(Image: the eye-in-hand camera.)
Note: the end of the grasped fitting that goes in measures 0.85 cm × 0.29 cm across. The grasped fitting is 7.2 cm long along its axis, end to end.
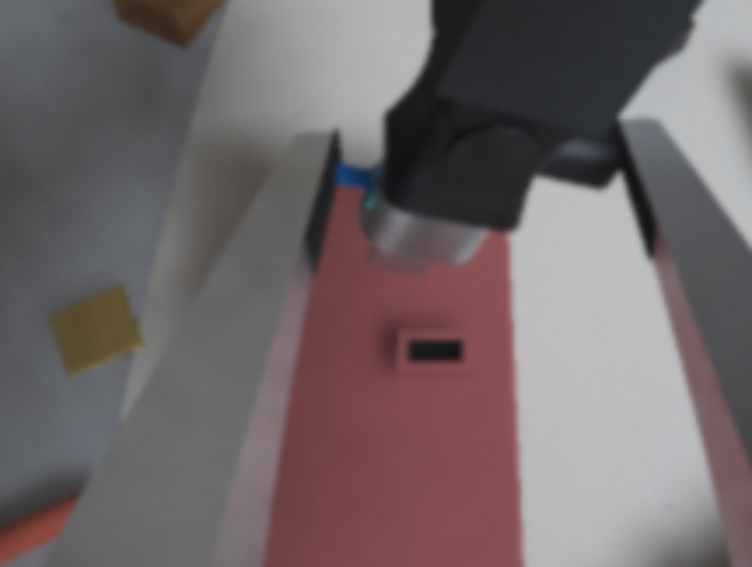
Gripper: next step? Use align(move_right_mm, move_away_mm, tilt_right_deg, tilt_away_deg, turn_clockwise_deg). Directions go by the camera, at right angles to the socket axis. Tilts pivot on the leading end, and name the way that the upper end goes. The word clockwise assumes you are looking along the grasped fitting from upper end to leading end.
align(7.8, -5.5, -17, -13, 0)
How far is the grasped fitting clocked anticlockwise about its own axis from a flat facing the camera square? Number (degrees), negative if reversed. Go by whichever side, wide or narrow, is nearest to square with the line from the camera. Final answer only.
25
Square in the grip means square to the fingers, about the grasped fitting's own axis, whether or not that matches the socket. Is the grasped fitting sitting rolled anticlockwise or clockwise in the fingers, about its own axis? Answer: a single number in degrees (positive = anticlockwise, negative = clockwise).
3
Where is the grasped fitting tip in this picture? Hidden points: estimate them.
(394, 264)
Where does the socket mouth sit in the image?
(435, 351)
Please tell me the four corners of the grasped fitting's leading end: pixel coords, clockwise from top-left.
(369, 252), (419, 261), (420, 276), (369, 267)
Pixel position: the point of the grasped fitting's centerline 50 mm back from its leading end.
(540, 16)
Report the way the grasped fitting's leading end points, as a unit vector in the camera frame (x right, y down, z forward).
[-0.41, 0.63, 0.66]
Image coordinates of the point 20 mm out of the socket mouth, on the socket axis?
(441, 312)
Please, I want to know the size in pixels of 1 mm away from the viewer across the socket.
5.4
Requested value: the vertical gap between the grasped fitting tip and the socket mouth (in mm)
24 mm
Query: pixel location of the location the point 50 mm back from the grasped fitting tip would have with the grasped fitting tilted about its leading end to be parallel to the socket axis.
(400, 64)
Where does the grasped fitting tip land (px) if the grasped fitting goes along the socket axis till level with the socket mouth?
(393, 317)
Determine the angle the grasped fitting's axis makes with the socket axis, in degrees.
21°
